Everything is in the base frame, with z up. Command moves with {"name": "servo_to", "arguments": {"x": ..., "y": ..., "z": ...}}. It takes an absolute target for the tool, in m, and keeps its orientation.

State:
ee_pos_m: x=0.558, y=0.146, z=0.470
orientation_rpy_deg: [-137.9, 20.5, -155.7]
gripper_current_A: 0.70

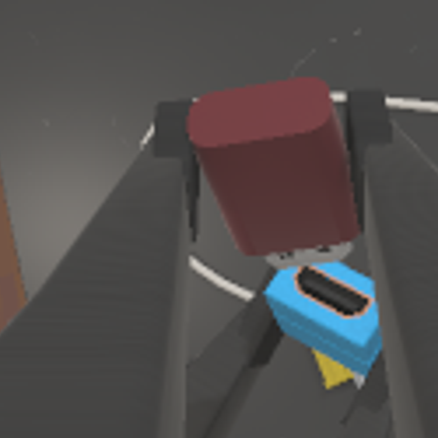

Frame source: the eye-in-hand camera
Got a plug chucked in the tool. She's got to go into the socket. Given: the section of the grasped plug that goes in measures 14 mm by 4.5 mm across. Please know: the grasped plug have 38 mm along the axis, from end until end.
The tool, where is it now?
x=0.558, y=0.146, z=0.470
